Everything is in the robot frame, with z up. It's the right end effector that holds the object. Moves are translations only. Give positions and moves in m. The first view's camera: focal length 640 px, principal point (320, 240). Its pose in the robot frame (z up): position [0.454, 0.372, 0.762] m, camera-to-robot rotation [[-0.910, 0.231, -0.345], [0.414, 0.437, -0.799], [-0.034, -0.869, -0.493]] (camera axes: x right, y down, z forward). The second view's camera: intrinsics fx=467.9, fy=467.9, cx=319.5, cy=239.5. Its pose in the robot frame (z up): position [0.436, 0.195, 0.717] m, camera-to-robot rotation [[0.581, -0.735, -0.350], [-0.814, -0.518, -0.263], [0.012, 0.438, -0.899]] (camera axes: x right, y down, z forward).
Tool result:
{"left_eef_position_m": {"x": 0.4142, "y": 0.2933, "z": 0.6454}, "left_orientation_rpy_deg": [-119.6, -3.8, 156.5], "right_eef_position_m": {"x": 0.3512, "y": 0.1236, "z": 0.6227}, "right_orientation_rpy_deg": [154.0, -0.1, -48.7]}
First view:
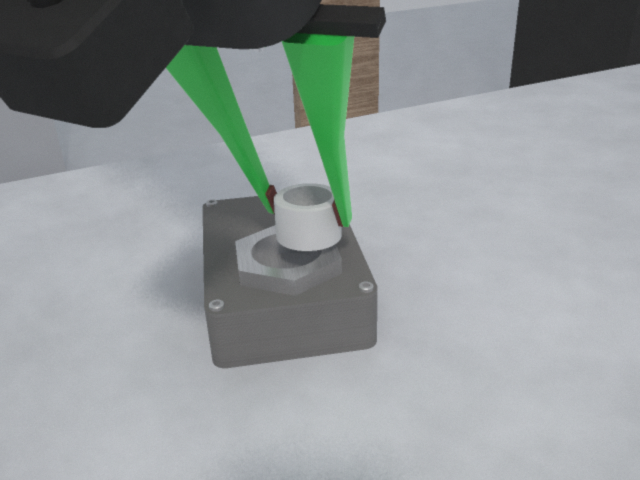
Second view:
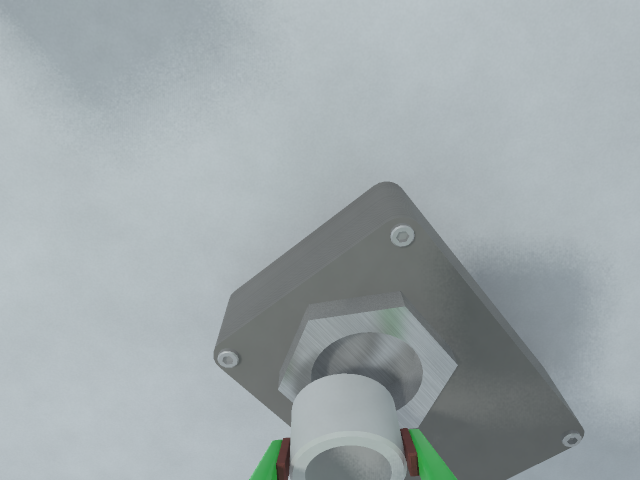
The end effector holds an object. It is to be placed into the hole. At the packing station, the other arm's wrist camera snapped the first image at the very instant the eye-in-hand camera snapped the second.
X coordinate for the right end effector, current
0.3512
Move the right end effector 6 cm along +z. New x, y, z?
{"x": 0.3512, "y": 0.1236, "z": 0.6827}
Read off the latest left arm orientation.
[-119.6, -3.8, 156.5]
